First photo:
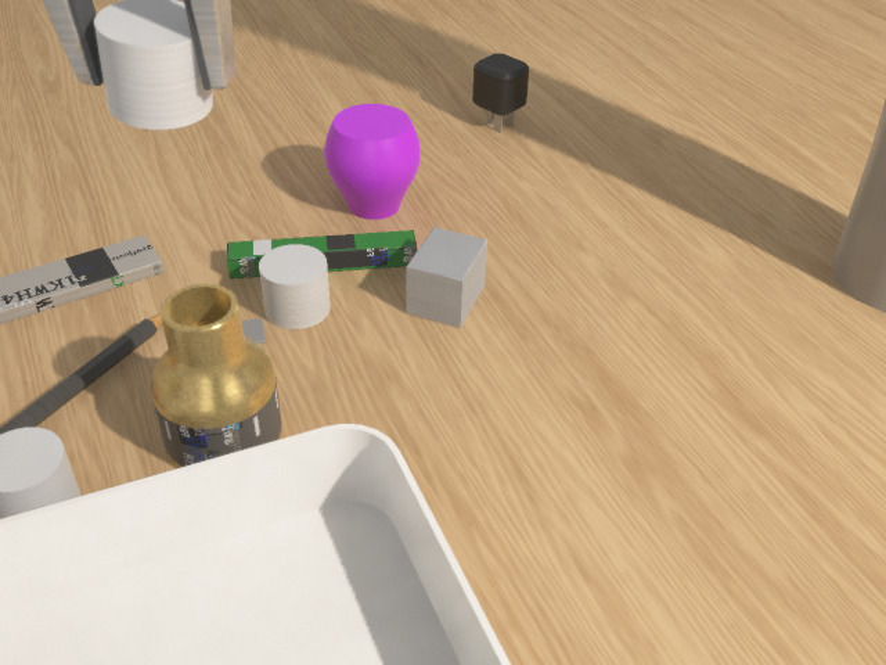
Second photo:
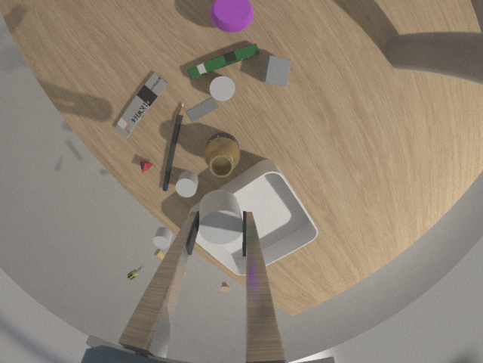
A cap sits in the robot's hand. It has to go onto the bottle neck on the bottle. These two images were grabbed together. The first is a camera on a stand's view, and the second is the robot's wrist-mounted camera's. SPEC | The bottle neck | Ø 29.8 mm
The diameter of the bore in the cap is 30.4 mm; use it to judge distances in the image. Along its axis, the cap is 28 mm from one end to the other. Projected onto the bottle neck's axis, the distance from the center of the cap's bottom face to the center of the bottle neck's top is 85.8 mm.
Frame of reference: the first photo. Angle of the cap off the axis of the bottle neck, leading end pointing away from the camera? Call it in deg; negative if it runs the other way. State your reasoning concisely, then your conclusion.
If it were straight, the cap would be seen about 64° from end-on
It's seen about 60° from end-on
Its tail end leans 64 - 60 = 4° toward the camera, so its leading end points away from the camera
So: 4
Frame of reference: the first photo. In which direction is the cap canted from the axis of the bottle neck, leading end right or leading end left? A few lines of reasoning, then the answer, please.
Leading end at (160, 103)
20 mm back along its center line: (154, 46)
If it were straight, that would be at (149, 45)
The difference has a component of 4.3 px right
At about 3.3 px/mm, that's 4.3 / 3.3 = 1.3 mm
Its tail end leans asin(1.3 / 20) = 4° that way, so its leading end points left
So: Left
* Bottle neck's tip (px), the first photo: (199, 306)
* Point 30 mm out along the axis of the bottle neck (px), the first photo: (187, 242)
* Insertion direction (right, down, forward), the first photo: [-0.03, 0.75, 0.66]
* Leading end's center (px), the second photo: (219, 206)
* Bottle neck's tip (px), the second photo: (221, 166)
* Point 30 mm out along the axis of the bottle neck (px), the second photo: (220, 177)
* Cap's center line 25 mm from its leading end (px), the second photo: (221, 225)
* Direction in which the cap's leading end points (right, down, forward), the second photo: [-0.15, -0.47, 0.87]
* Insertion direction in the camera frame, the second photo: [-0.06, -0.46, 0.89]
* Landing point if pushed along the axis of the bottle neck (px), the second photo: (221, 166)
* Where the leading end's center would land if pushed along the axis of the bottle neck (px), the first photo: (199, 306)
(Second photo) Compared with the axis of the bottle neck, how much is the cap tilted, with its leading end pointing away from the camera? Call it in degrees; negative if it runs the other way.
-1
